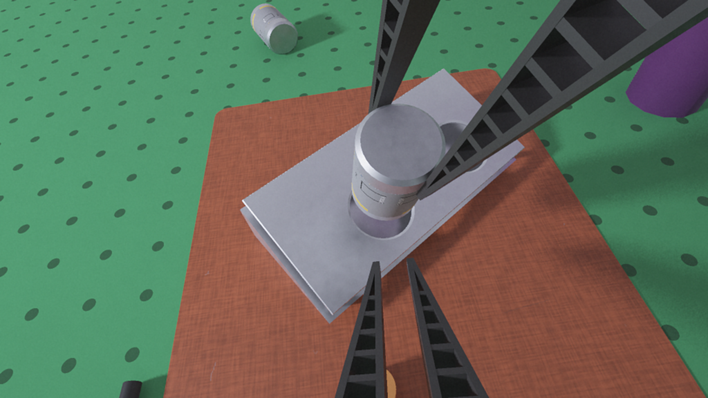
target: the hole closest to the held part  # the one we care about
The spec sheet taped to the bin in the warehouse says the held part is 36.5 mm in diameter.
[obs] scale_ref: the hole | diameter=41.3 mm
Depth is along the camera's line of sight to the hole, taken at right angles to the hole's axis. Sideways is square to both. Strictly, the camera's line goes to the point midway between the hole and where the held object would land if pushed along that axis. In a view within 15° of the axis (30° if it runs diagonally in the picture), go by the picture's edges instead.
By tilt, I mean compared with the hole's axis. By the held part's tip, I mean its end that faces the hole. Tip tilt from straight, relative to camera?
7.1° away from the camera.
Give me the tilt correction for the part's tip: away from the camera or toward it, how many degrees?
Toward the camera, 7.1°
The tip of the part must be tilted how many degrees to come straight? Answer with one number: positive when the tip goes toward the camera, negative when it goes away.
+7.1°
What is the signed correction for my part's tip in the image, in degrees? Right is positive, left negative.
-3.2°
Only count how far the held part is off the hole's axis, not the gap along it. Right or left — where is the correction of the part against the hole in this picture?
Right
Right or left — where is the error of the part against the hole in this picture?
Left
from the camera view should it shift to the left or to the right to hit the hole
to the right
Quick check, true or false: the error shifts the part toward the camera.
True
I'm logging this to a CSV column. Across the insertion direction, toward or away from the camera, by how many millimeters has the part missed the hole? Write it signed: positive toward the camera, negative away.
6.4
